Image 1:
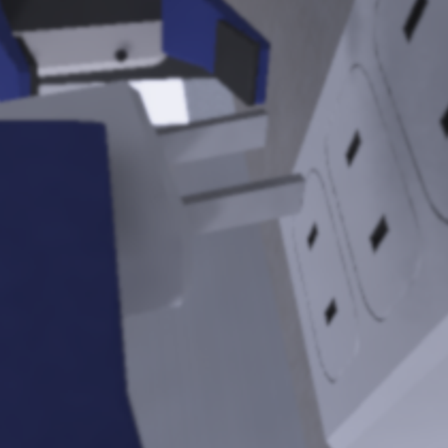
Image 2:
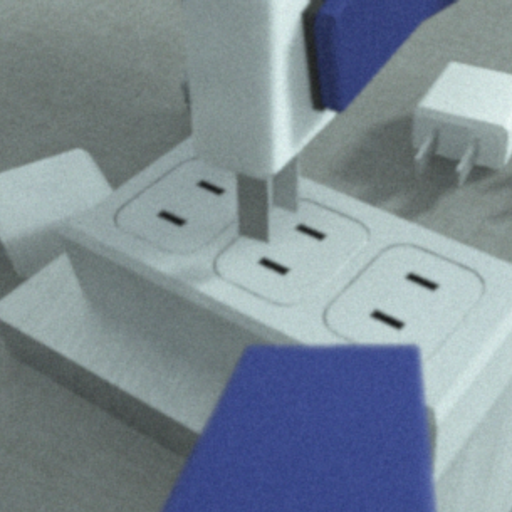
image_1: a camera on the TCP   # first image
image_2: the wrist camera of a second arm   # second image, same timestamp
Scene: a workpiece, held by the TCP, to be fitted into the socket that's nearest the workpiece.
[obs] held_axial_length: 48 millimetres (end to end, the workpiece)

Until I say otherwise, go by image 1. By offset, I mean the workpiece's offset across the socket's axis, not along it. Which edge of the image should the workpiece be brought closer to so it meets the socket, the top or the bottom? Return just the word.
bottom
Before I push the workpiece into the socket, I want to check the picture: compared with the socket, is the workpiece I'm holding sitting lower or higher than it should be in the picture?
higher
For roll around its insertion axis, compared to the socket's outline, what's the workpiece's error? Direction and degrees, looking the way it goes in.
Counterclockwise 13°
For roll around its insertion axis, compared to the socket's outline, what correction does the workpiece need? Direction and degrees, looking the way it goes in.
Clockwise 13°
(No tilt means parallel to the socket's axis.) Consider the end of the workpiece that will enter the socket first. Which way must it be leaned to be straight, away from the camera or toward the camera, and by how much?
Toward the camera, 5°
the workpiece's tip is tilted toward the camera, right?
no
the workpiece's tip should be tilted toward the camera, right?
yes
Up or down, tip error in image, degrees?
Up 8°
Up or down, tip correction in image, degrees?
Down 8°
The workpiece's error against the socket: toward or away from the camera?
Away
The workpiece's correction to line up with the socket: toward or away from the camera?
Toward
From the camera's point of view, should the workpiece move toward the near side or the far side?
Toward the near side.
